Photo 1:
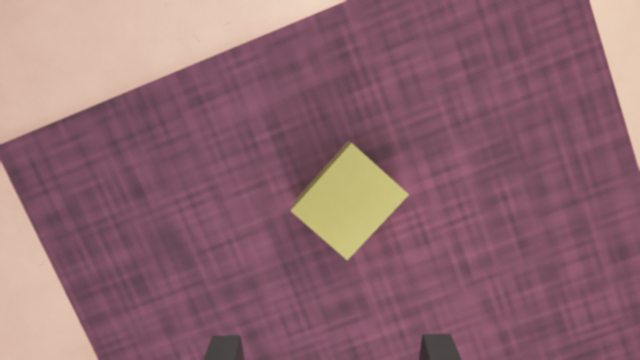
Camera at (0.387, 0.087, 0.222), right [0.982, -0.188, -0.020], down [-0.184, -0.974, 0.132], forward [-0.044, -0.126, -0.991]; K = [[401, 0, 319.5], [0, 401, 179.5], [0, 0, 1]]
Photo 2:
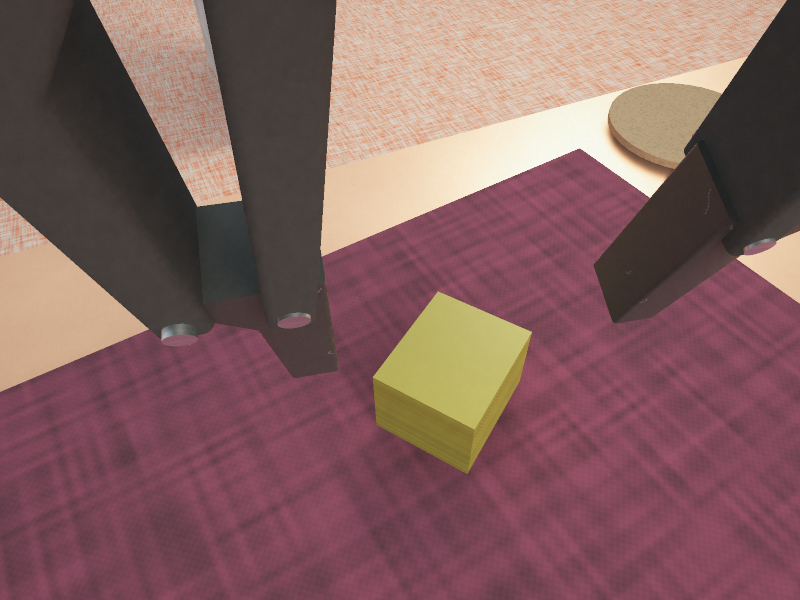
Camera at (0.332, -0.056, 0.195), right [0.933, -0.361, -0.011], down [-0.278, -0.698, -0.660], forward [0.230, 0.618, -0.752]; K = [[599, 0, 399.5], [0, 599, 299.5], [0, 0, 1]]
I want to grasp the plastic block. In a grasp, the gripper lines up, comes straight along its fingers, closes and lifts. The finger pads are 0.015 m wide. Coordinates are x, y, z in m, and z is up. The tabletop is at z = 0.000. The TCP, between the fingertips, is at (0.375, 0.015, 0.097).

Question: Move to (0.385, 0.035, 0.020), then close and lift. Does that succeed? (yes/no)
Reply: no

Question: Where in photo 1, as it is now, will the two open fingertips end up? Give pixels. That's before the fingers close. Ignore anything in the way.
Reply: (285, 227) and (400, 226)
